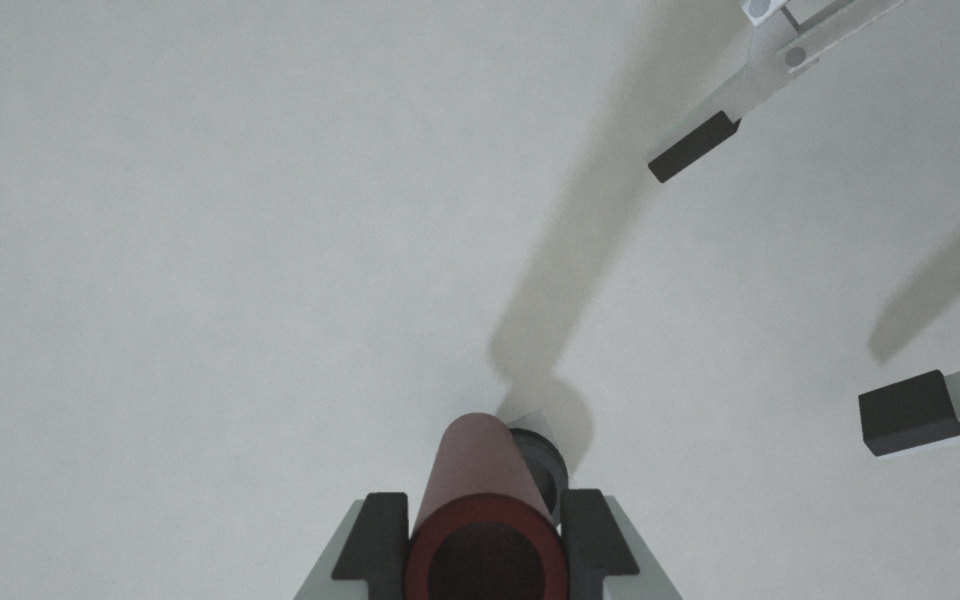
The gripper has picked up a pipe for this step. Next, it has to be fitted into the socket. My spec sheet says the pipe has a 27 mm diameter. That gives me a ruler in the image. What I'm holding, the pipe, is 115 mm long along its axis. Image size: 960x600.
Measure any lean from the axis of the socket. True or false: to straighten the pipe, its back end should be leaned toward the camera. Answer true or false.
false
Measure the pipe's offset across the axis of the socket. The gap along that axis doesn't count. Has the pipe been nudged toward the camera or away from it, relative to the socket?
Toward it
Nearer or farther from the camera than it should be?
nearer
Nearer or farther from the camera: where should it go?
farther
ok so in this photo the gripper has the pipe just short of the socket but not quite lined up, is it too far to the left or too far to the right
too far to the left
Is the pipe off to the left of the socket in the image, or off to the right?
It's off to the left.
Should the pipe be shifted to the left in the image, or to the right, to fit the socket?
It should be shifted to the right.
